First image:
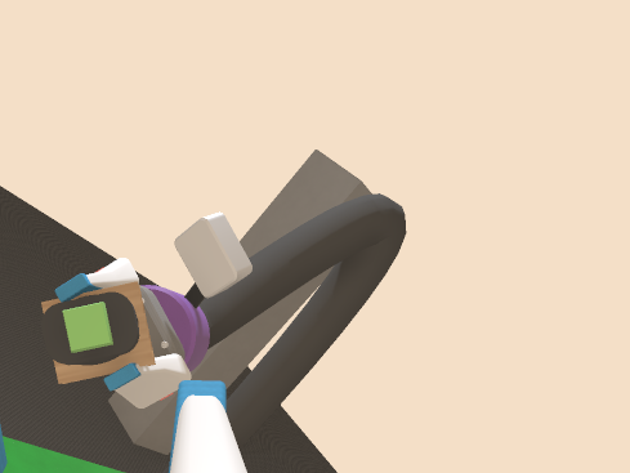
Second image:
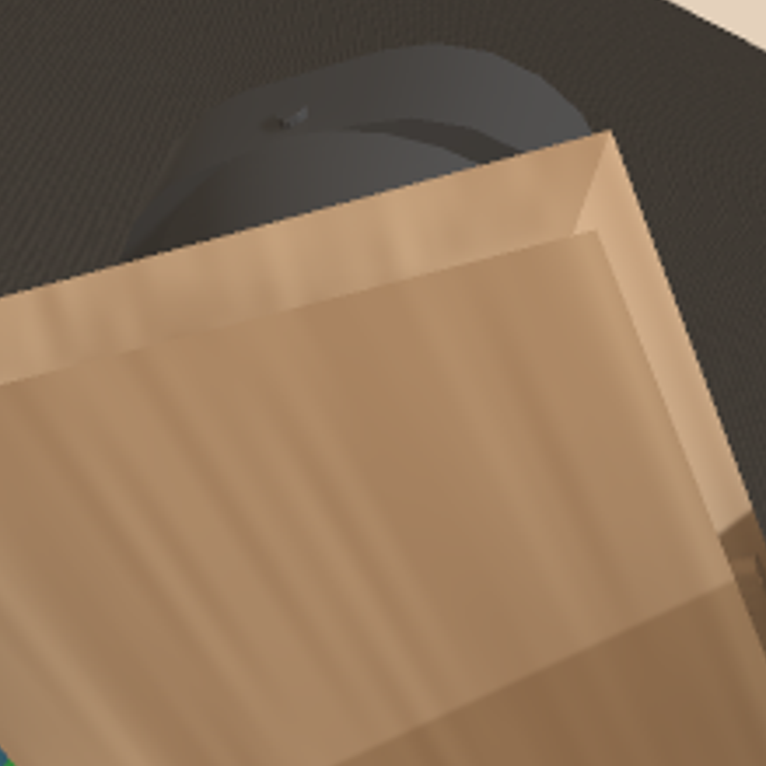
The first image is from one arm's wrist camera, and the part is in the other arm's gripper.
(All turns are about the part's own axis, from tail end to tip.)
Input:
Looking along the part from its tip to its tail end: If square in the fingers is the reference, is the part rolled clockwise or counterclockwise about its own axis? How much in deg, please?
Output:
Clockwise, 17.1°

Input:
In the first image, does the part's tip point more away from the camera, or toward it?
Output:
Toward

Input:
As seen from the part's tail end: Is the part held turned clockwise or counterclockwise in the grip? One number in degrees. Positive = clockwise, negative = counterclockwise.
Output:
-17.1

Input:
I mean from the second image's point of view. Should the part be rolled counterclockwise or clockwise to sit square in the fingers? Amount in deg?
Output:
Clockwise, 17.1°
